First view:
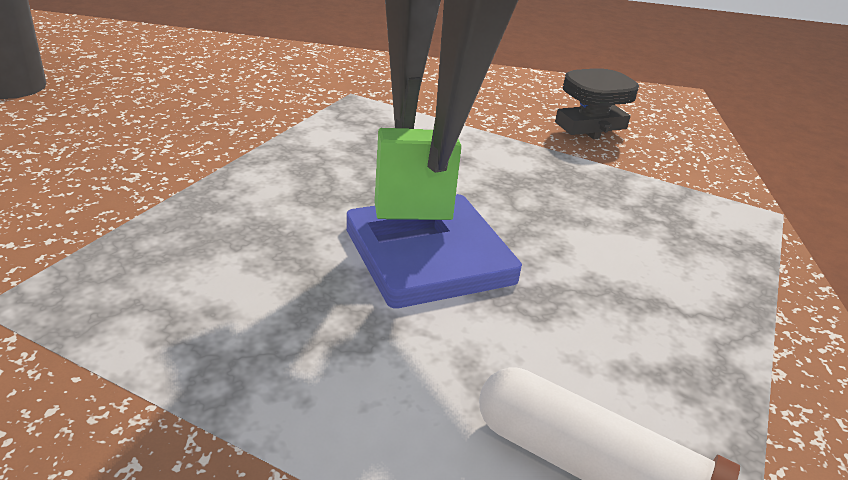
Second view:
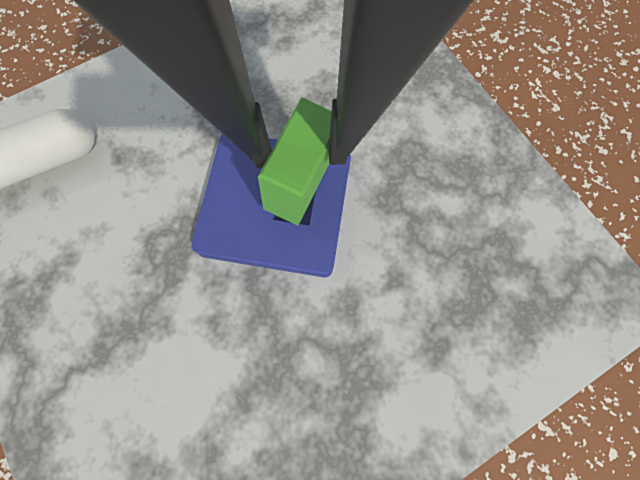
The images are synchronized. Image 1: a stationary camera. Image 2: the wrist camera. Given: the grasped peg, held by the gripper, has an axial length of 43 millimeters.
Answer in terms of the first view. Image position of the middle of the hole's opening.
x=408, y=226
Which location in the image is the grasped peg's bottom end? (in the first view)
x=412, y=212
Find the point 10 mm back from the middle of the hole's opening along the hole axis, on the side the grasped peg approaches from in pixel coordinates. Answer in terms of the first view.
x=410, y=211
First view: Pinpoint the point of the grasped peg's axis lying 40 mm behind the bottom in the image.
x=419, y=141
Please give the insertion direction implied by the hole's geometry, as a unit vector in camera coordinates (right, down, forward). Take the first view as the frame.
[-0.08, 0.82, 0.56]
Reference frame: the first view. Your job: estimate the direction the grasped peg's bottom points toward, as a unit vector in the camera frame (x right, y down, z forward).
[-0.08, 0.87, 0.48]
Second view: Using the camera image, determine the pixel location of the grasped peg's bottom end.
x=297, y=185
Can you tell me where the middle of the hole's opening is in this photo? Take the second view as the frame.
x=297, y=188
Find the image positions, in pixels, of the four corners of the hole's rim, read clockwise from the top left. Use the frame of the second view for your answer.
x=286, y=152, x=321, y=158, x=309, y=225, x=272, y=219
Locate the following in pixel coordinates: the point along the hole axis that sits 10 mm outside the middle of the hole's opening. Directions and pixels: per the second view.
x=297, y=180
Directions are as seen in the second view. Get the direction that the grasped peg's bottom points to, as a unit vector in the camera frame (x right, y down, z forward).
[-0.08, 0.21, 0.97]
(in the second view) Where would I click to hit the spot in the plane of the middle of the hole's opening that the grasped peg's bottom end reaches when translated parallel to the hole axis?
x=298, y=191
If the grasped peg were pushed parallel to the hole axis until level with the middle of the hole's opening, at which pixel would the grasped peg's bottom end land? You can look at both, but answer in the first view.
x=411, y=225
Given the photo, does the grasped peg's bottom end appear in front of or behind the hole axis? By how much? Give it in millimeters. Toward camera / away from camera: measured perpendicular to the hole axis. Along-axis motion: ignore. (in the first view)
behind, 1.5 mm
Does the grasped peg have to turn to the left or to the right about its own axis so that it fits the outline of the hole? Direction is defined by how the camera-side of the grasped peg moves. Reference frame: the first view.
right
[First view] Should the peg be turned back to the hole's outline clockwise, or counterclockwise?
counterclockwise
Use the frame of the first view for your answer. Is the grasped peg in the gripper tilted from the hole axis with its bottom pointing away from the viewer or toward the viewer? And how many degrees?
toward, 5.5°
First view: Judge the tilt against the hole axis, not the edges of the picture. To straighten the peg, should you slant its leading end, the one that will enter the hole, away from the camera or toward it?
away
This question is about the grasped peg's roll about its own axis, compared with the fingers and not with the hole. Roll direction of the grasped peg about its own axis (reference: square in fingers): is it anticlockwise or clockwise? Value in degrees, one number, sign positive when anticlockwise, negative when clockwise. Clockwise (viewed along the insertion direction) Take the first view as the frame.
-27.6
